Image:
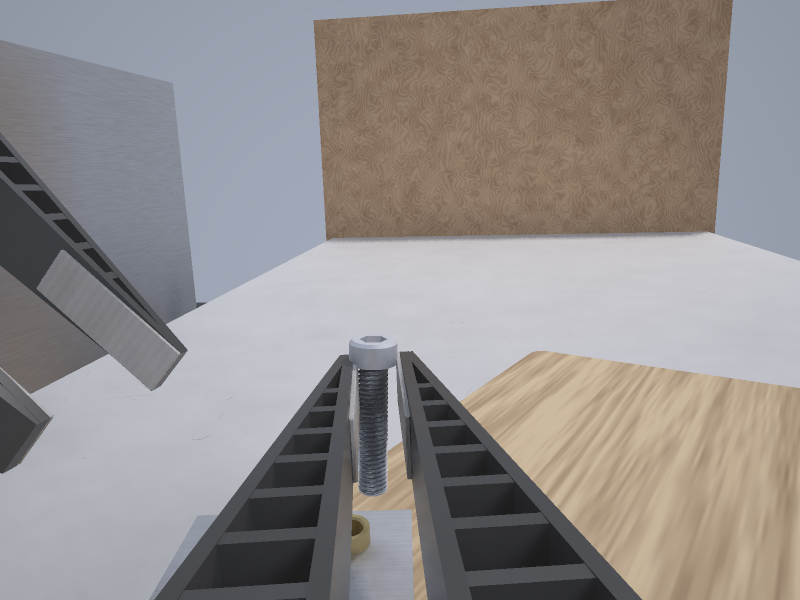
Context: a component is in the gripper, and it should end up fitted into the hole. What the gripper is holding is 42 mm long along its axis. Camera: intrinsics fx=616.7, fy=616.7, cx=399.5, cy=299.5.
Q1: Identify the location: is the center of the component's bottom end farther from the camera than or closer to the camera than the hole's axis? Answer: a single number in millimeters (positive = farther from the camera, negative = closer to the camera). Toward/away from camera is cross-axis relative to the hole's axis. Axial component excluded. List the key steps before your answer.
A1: Tip at (373, 489), hole at (346, 526)
Gap along the axis ≈ 7.5 mm
Pushed straight in, it lands at (374, 514)
Its miss has a component of 9.6 px farther from the camera
Scale that way ≈ 2.1 px/mm
Offset = 9.6 / 2.1 = 4.6 mm
Answer: 4.6
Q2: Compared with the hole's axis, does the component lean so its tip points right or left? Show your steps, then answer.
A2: Tip at (373, 489)
30 mm back along its center line: (373, 383)
If it were straight, that would be at (368, 384)
The difference has a component of 5.1 px right
At about 3.87 px/mm, that's 5.1 / 3.87 = 1.3 mm
Its rear end leans asin(1.3 / 30) = 2° that way, so its tip points left
Answer: Left
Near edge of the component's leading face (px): (373, 496)
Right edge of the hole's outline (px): (362, 525)
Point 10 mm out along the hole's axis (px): (344, 492)
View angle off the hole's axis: 58 degrees
